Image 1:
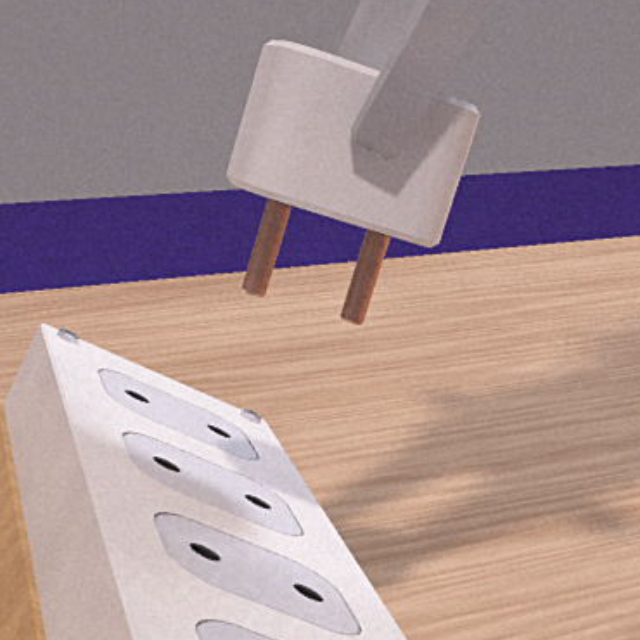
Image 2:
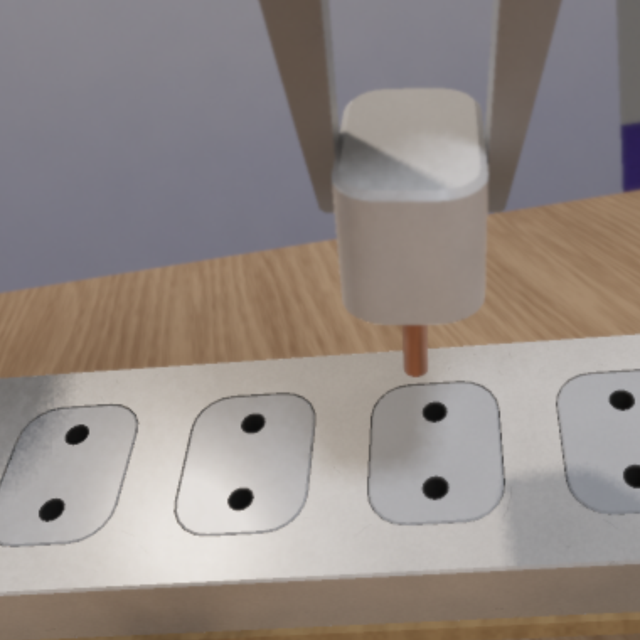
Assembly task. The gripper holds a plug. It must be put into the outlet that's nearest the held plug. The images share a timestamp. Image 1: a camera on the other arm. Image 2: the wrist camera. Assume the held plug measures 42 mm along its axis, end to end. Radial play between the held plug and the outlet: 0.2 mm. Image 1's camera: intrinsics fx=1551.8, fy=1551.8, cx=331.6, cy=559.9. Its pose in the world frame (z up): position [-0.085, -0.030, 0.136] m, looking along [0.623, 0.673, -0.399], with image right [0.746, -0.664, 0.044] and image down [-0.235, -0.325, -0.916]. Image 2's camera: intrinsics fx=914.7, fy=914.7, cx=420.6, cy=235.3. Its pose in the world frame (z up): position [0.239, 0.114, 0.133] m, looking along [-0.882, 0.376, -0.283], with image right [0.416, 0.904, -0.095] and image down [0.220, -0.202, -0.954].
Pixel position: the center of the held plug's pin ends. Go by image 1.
(302, 308)
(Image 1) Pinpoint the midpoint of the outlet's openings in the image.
(213, 483)
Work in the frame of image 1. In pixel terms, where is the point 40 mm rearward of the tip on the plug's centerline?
(370, 84)
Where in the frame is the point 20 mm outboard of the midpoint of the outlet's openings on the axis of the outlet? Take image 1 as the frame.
(261, 387)
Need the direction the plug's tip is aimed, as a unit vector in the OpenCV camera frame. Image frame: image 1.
[-0.30, 0.92, 0.24]
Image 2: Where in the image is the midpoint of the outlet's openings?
(435, 448)
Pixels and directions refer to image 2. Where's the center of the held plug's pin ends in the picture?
(416, 336)
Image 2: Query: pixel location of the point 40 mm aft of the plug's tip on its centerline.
(411, 144)
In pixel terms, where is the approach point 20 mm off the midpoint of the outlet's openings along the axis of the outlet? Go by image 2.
(425, 390)
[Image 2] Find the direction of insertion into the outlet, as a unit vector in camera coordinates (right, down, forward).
[0.11, 0.73, 0.67]
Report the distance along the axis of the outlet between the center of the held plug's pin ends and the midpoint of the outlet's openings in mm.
36.1 mm
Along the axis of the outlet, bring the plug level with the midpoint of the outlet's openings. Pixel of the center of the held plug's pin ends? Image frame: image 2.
(435, 448)
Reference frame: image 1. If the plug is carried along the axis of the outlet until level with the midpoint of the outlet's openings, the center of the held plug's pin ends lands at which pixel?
(212, 483)
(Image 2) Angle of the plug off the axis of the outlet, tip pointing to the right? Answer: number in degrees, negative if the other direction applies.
-6.1
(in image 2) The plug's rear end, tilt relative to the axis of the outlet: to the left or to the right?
Right
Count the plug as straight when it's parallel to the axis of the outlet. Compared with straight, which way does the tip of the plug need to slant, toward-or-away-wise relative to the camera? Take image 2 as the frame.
Away from the camera
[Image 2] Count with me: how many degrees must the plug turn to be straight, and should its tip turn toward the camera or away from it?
8.3 degrees, away from the camera.
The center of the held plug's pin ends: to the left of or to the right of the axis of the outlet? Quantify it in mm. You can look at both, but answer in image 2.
Right, 0.1 mm
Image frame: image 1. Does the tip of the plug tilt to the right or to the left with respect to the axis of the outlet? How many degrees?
Right, 10.1°
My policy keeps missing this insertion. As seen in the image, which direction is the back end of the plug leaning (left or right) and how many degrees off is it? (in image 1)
Left, 10.1 degrees
